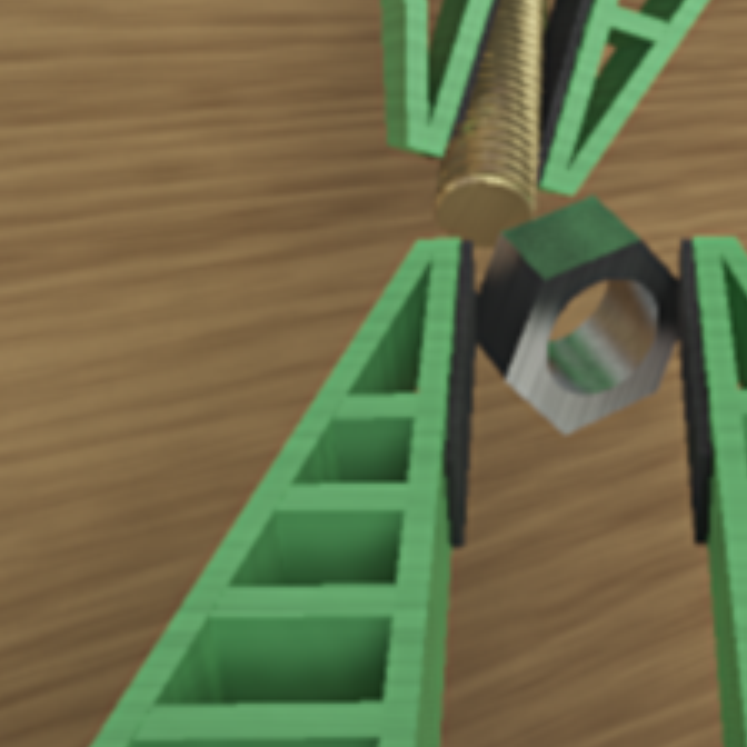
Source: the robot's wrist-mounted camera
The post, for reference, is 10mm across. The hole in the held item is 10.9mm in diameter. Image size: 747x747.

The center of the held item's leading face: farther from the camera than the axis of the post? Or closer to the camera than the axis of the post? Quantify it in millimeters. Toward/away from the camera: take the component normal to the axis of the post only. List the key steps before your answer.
Leading end at (556, 287), post at (484, 215)
Gap along the axis ≈ 11.0 mm
Pushed straight on, it lands at (559, 198)
Its miss has a component of 21.5 px closer to the camera
Scale that way ≈ 7.59 px/mm
Offset = 21.5 / 7.59 = 2.8 mm
Answer: closer, 2.8 mm
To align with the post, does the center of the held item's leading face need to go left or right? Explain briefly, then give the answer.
Leading end at (556, 287), post at (484, 215)
Gap along the axis ≈ 11.0 mm
Pushed straight on, it lands at (559, 198)
Its miss has a component of 74.2 px right
Scale that way ≈ 10.48 px/mm
Offset = 74.2 / 10.48 = 7.1 mm
Answer: left
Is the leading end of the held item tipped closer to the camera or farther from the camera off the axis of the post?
farther
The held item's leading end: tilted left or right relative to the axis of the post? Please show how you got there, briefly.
Leading end at (556, 287)
10 mm back along its center line: (611, 346)
If it were straight, that would be at (552, 378)
The difference has a component of 57.2 px right
At about 11.89 px/mm, that's 57.2 / 11.89 = 4.8 mm
Its back end leans asin(4.8 / 10) = 29° that way, so its leading end points left
Answer: left
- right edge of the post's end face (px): (534, 218)
